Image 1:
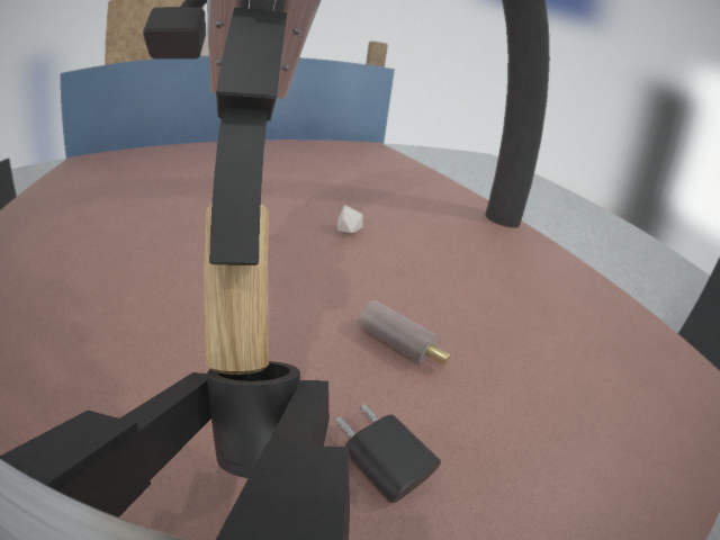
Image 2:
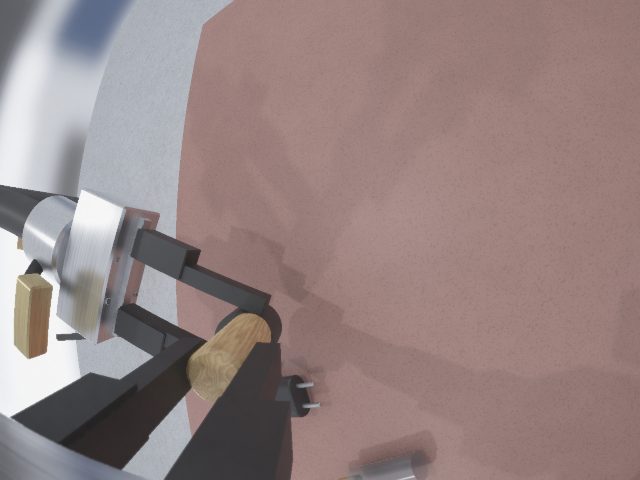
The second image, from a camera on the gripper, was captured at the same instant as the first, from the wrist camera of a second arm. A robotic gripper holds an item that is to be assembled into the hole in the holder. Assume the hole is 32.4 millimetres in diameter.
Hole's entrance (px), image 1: (253, 370)
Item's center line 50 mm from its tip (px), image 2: (228, 361)
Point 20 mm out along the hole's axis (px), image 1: (251, 325)
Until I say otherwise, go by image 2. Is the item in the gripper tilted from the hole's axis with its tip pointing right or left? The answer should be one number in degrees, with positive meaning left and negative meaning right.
0.0
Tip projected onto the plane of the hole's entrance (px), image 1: (238, 368)
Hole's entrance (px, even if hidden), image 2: (243, 342)
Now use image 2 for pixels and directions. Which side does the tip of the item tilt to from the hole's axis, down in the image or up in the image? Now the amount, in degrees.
0.0°
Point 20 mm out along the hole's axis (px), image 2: (235, 352)
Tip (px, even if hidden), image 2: (250, 333)
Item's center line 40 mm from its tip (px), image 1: (235, 278)
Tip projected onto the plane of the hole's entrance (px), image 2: (250, 333)
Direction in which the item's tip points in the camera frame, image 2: [0.00, 0.01, 1.00]
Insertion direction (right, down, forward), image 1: [0.00, 1.00, -0.04]
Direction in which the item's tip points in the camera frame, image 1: [0.00, 1.00, -0.04]
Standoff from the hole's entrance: 0.4 mm
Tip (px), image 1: (238, 367)
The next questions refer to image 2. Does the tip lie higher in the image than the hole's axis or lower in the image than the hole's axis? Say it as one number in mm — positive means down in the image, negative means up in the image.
-6.8
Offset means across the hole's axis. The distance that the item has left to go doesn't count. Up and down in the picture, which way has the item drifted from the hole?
Up
